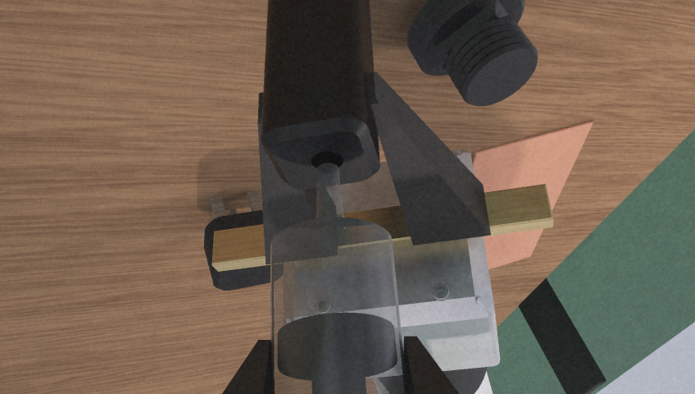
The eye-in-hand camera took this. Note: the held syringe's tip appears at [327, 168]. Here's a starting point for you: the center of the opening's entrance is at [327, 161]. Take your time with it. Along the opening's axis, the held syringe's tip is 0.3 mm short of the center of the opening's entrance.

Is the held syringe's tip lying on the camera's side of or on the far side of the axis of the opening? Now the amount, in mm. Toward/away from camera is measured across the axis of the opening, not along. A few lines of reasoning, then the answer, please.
Leading end at [327, 168], opening at [327, 161]
Gap along the axis ≈ 0.3 mm
Pushed straight in, it lands at [327, 167]
Its miss has a component of 6.7 px away from the camera
Scale that way ≈ 2.75 px/mm
Offset = 6.7 / 2.75 = 2.4 mm
Final answer: 2.4 mm to the far side
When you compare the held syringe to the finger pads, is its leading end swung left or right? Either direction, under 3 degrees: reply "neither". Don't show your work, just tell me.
neither
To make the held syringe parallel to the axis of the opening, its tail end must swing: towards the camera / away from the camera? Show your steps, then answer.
Leading end at [327, 168]
30 mm back along its center line: [334, 305]
If it were straight, that would be at [329, 303]
The difference has a component of 2.4 px away from the camera
At about 2.11 px/mm, that's 2.4 / 2.11 = 1.1 mm
Its tail end leans asin(1.1 / 30) = 2° that way, so its leading end points towards the camera
Final answer: Towards
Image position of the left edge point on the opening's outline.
[310, 161]
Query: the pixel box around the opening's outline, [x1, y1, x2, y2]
[310, 151, 343, 170]
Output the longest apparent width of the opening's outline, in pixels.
32
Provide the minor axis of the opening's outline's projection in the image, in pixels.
19
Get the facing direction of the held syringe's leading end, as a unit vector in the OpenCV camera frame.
[-0.06, -0.87, 0.49]
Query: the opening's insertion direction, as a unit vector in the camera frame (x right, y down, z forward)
[-0.03, -0.85, 0.52]
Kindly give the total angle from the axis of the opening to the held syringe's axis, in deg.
3
